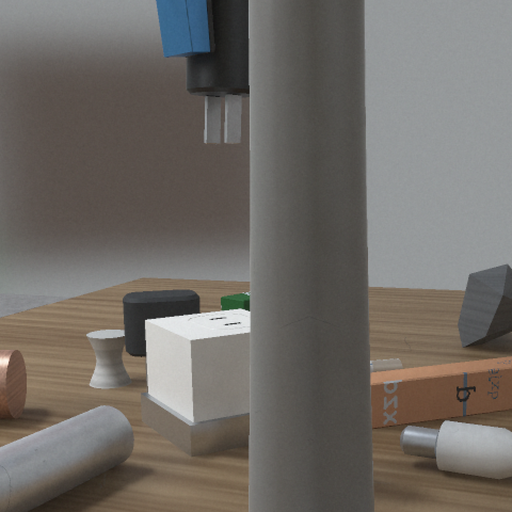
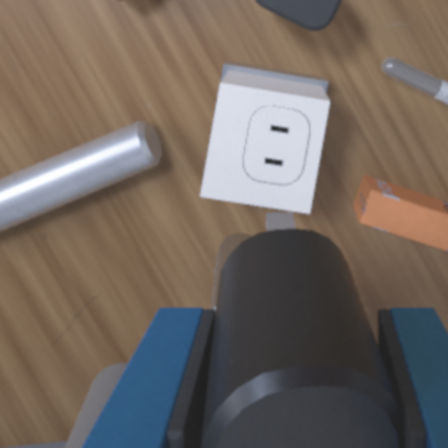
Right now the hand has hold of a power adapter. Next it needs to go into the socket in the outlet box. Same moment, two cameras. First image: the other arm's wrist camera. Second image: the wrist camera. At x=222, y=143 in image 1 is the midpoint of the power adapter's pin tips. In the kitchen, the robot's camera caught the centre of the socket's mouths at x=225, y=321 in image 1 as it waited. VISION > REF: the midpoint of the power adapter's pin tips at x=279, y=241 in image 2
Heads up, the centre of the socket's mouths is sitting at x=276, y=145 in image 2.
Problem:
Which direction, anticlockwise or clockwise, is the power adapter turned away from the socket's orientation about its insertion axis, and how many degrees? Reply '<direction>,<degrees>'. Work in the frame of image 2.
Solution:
anticlockwise,10
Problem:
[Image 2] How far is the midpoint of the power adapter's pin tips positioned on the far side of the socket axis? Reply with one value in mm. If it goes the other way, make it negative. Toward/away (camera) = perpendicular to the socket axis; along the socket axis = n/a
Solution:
+0.9
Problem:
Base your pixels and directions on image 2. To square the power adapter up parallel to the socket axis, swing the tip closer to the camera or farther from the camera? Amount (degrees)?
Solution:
Farther, 1 deg
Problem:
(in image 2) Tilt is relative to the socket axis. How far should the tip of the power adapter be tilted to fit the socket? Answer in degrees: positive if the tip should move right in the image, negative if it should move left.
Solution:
+3°
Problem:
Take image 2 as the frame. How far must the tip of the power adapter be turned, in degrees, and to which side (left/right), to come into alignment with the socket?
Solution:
3 degrees, right
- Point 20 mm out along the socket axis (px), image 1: x=223, y=269
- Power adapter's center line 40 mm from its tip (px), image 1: x=224, y=31
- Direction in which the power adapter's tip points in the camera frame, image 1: [-0.03, 0.99, 0.17]
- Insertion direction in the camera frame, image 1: [0.02, 0.98, 0.19]
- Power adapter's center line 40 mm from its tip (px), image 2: x=295, y=385
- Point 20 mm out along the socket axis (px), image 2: x=277, y=164
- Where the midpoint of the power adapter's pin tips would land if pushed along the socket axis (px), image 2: x=277, y=147
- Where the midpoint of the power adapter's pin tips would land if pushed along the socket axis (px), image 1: x=227, y=321
